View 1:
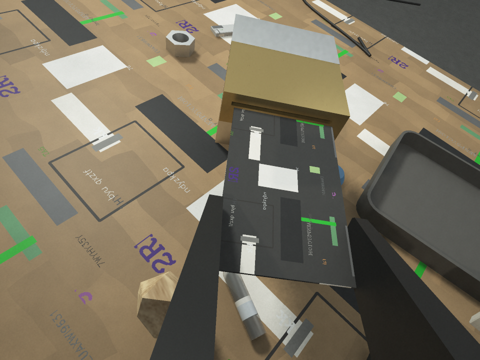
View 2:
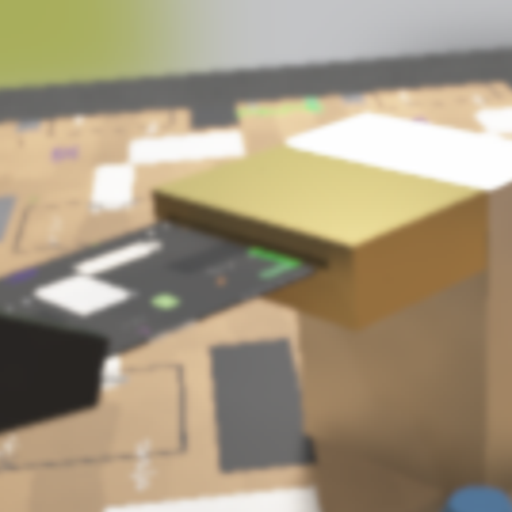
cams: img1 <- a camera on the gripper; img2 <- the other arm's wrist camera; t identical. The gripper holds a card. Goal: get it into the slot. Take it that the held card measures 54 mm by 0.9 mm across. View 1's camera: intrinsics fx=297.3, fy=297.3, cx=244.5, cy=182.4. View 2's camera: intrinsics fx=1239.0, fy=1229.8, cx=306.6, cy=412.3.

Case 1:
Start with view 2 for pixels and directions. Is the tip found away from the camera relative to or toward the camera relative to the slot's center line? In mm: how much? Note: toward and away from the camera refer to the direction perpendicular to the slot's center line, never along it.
Toward, 0.7 mm

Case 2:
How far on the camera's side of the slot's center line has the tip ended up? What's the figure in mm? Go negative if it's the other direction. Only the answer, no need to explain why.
+0.7

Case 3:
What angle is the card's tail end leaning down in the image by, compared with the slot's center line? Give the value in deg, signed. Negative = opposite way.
-0.3
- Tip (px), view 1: (283, 117)
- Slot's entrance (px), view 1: (282, 113)
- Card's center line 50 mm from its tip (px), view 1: (285, 196)
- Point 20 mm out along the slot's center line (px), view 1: (283, 140)
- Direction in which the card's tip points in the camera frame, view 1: [0.07, -0.81, 0.58]
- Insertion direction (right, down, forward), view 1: [0.06, -0.81, 0.58]
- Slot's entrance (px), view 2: (242, 240)
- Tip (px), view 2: (234, 245)
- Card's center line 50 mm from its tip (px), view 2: (55, 313)
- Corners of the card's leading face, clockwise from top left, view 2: (163, 221), (312, 267), (312, 271), (164, 225)
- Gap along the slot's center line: 3.4 mm
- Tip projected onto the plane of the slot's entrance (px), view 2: (244, 241)
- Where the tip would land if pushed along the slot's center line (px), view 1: (283, 113)
